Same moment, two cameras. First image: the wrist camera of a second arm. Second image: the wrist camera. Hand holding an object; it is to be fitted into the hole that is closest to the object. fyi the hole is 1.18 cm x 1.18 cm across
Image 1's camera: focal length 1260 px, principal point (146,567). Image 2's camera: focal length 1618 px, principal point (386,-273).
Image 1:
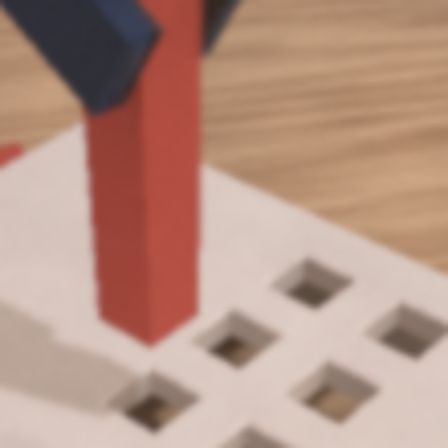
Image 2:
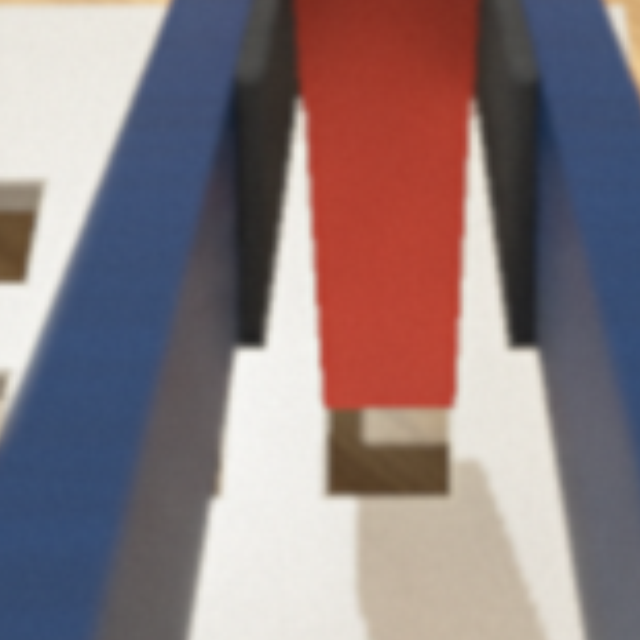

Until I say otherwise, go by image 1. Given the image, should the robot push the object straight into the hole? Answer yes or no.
Yes. It's lined up and straight, so slide it straight in.
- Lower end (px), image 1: (149,318)
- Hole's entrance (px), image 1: (152,398)
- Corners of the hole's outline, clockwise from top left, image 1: (103,401), (150,366), (201,396), (154,432)
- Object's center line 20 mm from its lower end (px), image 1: (145,206)
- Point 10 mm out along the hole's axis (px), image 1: (150,351)
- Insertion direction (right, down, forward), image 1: [0.03, 0.67, 0.75]
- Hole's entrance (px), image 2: (389,432)
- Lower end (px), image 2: (389,346)
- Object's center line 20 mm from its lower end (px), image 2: (388,221)
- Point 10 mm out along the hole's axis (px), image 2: (389,381)
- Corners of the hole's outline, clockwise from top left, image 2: (328,372), (449,372), (452,495), (325,495)
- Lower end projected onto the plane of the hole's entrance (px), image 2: (388,433)
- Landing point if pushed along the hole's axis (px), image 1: (152,398)
